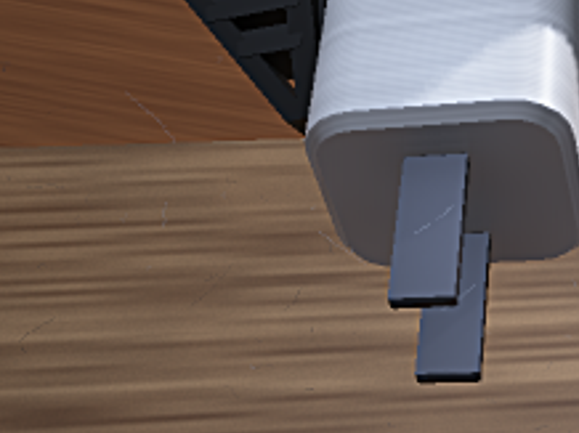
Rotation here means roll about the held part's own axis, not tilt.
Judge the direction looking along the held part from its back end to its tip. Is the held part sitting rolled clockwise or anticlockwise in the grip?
anticlockwise

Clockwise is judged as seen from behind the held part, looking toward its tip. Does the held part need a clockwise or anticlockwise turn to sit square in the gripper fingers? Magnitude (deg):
clockwise, 6°
